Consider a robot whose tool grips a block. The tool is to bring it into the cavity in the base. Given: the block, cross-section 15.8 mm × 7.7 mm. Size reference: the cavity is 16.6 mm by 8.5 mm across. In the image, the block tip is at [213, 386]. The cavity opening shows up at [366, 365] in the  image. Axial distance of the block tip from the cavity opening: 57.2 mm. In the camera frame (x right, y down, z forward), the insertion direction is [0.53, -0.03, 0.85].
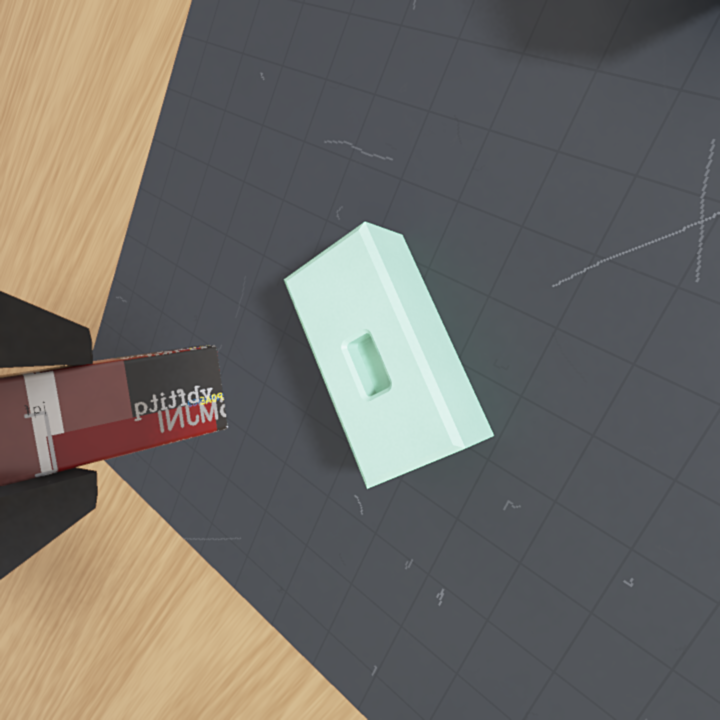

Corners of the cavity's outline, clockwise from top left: [343, 345], [366, 331], [389, 386], [365, 398]
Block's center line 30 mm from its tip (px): [33, 422]
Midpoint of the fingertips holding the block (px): [84, 416]
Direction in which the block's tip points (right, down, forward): [0.77, -0.16, 0.62]
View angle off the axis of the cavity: 31 degrees
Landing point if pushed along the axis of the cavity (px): [368, 372]

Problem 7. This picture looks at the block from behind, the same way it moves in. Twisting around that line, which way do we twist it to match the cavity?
Counterclockwise.

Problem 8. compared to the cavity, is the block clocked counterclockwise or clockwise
clockwise

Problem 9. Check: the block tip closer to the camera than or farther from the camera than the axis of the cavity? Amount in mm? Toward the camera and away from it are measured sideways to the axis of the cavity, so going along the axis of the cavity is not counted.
Closer, 0.7 mm

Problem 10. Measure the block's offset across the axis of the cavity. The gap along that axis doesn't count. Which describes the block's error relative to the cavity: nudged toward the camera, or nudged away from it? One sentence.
It's nudged toward the camera.

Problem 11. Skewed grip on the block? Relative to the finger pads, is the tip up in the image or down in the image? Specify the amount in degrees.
Up, 7 degrees

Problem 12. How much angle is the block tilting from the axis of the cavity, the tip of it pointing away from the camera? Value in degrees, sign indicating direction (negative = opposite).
-20

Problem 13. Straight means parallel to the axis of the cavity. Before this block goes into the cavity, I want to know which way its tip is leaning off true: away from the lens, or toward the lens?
Toward the lens

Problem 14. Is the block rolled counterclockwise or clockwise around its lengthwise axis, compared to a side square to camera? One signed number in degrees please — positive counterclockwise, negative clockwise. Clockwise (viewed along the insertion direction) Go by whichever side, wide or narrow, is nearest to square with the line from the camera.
-8
